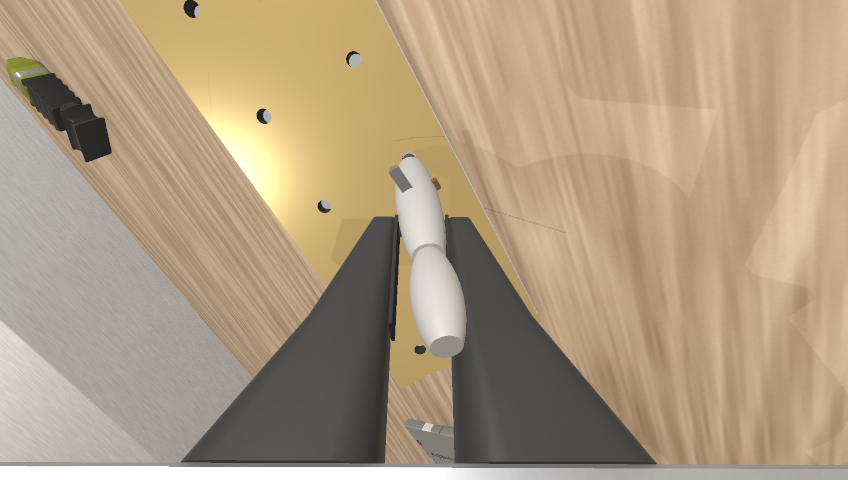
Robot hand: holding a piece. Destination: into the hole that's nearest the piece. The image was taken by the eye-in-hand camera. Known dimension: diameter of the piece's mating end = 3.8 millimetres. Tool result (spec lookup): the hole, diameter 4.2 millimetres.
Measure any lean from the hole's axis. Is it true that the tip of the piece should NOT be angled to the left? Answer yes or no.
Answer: yes
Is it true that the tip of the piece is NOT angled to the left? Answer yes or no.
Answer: no
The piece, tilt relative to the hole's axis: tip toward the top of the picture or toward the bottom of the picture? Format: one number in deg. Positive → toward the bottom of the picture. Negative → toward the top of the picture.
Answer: -17
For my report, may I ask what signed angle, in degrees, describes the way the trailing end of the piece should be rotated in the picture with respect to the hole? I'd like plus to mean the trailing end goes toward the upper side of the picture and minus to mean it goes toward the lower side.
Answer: +17°
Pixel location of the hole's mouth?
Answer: (409, 157)
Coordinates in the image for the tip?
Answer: (409, 159)
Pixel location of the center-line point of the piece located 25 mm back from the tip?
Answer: (418, 203)
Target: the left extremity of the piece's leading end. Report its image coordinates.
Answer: (402, 159)
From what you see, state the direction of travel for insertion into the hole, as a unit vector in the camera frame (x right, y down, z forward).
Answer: [-0.03, -0.33, 0.94]
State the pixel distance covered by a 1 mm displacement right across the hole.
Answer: 3.4
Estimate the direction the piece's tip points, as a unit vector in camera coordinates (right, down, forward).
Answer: [-0.11, -0.59, 0.80]
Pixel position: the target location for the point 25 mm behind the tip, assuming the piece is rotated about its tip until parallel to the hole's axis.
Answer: (408, 173)
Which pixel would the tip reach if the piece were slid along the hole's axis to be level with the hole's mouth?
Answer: (409, 157)
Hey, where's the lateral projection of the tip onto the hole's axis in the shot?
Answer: (408, 159)
